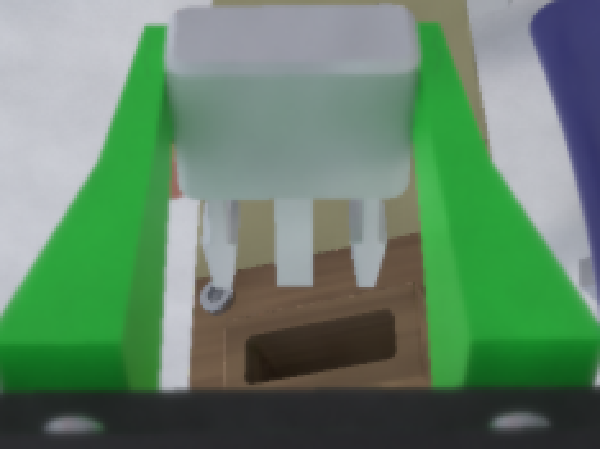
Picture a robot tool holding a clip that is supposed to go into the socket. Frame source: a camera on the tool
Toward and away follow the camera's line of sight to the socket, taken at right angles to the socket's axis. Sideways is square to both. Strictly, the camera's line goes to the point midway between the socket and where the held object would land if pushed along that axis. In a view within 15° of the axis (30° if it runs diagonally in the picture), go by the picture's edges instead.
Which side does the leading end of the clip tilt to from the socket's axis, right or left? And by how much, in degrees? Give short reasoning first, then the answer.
Leading end at (294, 263)
30 mm back along its center line: (292, 115)
If it were straight, that would be at (204, 129)
The difference has a component of 80.1 px right
At about 8.78 px/mm, that's 80.1 / 8.78 = 9.1 mm
Its tail end leans asin(9.1 / 30) = 18° that way, so its leading end points left
Final answer: left, 18°

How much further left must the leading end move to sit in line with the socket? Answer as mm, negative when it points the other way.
+3.7

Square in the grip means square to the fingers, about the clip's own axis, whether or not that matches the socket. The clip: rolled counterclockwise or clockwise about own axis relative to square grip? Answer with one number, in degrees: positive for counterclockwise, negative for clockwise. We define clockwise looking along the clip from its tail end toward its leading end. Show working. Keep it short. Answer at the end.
Across its leading end, its midline runs from (215, 264) to (373, 262)
Square in the fingers, that would run from (215, 264) to (373, 262)
So it's rolled about 0°
Final answer: 0

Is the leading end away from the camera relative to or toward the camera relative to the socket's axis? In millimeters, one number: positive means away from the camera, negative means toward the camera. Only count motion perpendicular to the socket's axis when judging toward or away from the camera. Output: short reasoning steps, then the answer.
Leading end at (294, 263), socket at (318, 346)
Gap along the axis ≈ 26.8 mm
Pushed straight in, it lands at (358, 358)
Its miss has a component of 34.2 px toward the camera
Scale that way ≈ 6.08 px/mm
Offset = 34.2 / 6.08 = 5.6 mm
Final answer: -5.6

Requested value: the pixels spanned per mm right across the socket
6.9
